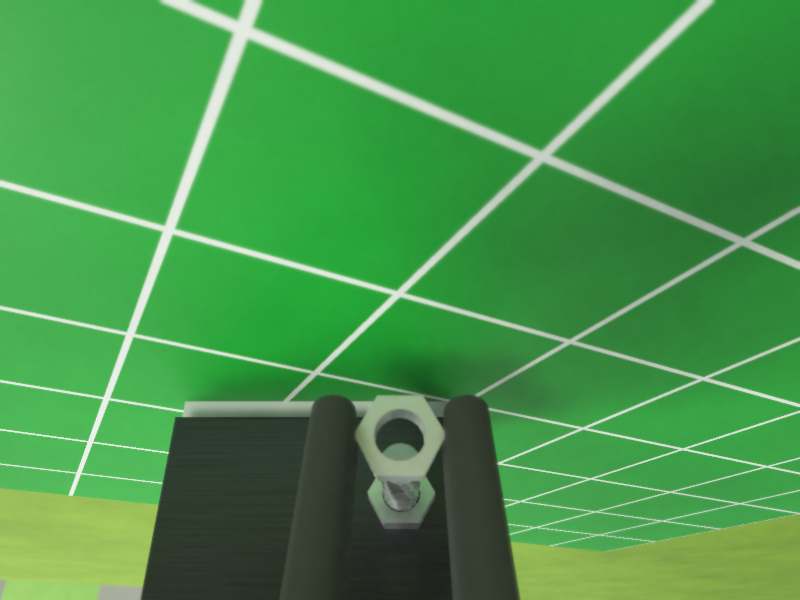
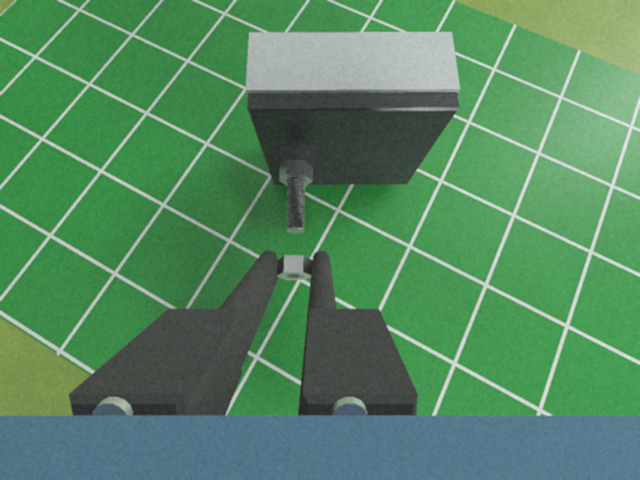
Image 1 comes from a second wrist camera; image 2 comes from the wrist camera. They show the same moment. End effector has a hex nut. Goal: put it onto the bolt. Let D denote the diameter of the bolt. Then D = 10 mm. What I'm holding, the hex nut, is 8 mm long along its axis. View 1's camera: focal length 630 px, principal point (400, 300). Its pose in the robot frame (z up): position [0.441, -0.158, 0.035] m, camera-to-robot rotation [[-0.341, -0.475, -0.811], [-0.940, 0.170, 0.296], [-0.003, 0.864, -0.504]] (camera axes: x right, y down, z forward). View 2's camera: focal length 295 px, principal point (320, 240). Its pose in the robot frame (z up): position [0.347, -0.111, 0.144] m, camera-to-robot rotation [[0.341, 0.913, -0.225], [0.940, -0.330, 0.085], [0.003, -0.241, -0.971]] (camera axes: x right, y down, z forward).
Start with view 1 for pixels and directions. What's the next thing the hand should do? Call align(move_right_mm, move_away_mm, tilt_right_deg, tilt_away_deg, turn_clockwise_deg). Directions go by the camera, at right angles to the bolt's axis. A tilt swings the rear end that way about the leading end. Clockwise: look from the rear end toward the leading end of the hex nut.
align(0.0, 0.0, 0, 8, 0)
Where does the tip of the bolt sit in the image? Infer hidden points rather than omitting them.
(400, 462)
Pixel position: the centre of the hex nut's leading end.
(400, 442)
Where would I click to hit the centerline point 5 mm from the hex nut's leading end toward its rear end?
(400, 437)
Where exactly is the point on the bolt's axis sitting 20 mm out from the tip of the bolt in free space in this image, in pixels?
(399, 435)
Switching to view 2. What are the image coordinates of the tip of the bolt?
(295, 231)
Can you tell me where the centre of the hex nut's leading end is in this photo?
(295, 260)
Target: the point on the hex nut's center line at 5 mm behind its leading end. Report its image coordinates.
(294, 269)
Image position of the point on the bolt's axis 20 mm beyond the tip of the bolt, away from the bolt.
(295, 268)
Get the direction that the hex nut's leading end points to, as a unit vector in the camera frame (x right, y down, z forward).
[0.00, -0.93, 0.37]
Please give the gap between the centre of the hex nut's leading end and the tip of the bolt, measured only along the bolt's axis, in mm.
15.4 mm
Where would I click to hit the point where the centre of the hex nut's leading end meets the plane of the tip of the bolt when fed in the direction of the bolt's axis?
(295, 231)
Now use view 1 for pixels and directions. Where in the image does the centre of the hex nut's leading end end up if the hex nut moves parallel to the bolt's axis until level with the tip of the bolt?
(400, 462)
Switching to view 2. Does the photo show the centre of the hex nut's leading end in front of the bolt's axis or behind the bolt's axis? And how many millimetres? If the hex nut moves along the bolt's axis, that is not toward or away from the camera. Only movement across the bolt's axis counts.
0.0 mm
